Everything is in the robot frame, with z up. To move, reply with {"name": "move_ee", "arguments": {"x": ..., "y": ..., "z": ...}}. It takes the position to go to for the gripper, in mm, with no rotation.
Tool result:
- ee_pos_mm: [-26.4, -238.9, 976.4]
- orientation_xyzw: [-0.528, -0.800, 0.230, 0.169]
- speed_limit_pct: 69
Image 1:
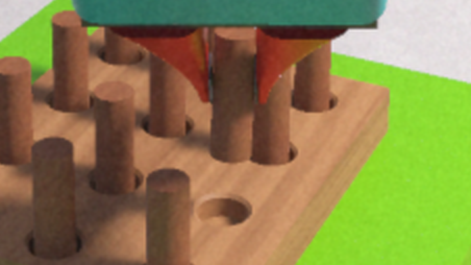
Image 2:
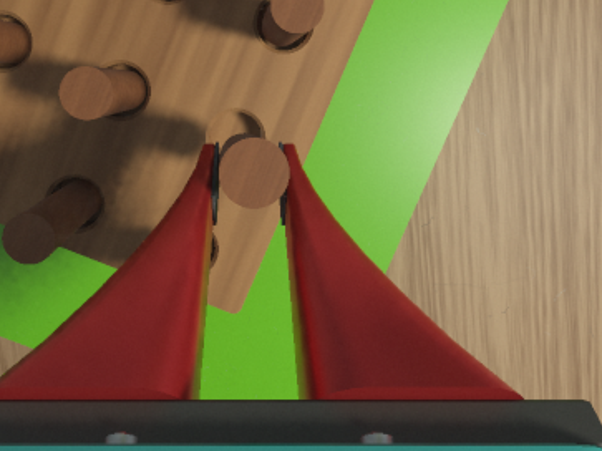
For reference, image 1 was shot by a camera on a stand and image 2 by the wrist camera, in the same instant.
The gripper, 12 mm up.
{"name": "move_ee", "arguments": {"x": -26.4, "y": -238.9, "z": 988.4}}
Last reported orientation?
[-0.528, -0.800, 0.230, 0.169]
